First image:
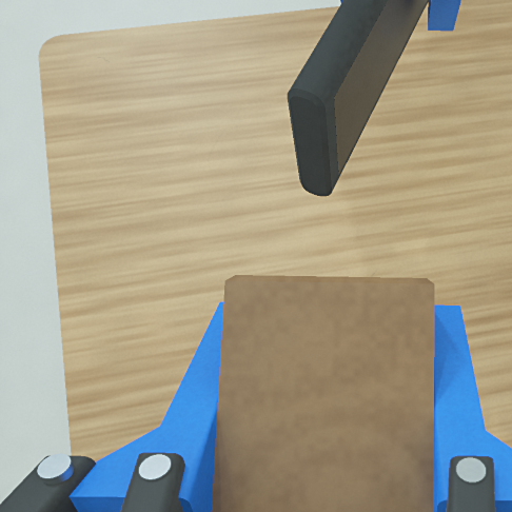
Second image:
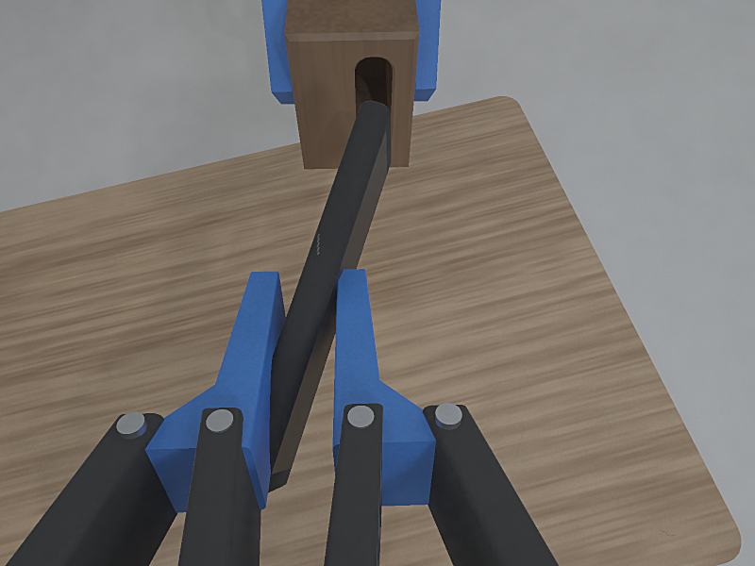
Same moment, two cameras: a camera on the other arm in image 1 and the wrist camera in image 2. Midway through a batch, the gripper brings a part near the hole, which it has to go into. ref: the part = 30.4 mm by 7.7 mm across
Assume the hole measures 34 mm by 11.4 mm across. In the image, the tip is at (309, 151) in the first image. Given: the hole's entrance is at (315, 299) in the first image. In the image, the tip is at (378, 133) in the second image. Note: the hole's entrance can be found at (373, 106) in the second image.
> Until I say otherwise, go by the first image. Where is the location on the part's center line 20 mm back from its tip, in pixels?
(345, 85)
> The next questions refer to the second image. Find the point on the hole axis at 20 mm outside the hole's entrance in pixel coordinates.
(375, 151)
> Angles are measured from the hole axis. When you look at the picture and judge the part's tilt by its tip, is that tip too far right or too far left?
The tip is too far right.
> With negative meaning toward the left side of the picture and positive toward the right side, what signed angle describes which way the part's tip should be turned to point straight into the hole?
-19°
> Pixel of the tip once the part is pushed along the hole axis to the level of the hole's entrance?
(374, 67)
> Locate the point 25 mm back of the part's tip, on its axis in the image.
(349, 217)
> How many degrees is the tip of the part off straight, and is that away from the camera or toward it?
17°, toward the camera
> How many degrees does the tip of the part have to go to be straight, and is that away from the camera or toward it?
17°, away from the camera
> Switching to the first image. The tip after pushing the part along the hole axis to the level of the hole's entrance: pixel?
(304, 285)
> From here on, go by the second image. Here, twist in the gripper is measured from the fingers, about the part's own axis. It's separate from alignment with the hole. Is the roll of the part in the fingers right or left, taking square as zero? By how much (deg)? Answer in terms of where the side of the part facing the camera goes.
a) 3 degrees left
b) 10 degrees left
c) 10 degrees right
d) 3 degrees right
a
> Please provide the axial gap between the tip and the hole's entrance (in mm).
28.0
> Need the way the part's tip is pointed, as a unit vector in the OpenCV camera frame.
[0.29, -0.93, 0.23]
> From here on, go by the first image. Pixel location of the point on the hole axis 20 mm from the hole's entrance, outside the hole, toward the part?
(318, 212)
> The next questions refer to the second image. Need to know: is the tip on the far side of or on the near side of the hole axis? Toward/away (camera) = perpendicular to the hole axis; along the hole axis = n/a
near side
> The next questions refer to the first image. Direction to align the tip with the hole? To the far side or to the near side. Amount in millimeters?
14.1 mm to the far side
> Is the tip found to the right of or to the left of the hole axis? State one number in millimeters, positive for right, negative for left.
-2.4
